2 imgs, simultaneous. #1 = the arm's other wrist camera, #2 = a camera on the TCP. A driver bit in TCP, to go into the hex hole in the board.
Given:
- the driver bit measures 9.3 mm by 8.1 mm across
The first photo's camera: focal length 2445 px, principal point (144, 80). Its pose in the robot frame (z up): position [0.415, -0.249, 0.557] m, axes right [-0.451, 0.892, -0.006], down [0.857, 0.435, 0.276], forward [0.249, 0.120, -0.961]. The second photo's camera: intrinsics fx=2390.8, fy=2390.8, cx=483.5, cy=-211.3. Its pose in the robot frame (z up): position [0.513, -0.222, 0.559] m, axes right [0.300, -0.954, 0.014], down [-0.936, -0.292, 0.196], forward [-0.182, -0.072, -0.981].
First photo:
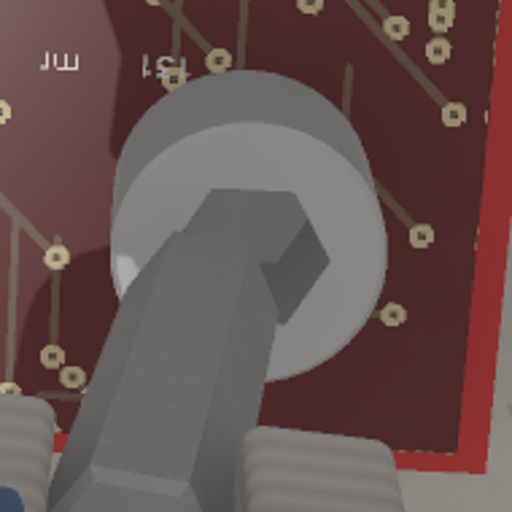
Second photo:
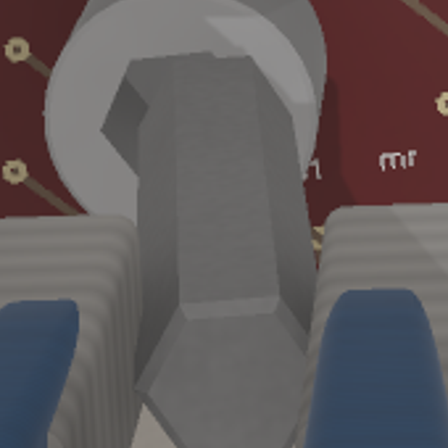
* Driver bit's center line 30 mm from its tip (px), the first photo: (144, 498)
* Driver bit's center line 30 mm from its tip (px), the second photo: (230, 324)
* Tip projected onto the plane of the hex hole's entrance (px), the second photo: (221, 97)
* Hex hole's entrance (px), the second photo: (180, 121)

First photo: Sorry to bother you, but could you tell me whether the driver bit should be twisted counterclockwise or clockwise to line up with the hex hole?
Counterclockwise

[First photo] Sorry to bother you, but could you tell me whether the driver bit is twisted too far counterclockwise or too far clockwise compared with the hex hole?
Clockwise
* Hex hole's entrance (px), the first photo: (249, 257)
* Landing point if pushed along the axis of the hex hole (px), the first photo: (202, 274)
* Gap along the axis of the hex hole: 4 mm
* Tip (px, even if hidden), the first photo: (203, 296)
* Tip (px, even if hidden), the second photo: (215, 118)

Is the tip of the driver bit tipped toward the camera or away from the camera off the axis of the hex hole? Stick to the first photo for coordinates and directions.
Away

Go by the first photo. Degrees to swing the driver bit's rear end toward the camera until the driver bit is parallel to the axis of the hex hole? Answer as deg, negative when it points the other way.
-2
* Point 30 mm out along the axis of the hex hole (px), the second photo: (115, 317)
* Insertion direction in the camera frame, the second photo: [-0.01, -0.20, 0.98]

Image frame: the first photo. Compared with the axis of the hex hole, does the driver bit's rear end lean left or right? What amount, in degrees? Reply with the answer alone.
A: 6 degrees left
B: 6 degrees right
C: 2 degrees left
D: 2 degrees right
A

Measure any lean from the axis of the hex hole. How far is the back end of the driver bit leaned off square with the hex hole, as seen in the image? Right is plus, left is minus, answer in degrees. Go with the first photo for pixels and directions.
-6°

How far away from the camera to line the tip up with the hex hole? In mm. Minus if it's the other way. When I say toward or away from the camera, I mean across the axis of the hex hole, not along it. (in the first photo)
-1
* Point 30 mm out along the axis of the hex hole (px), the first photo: (270, 463)
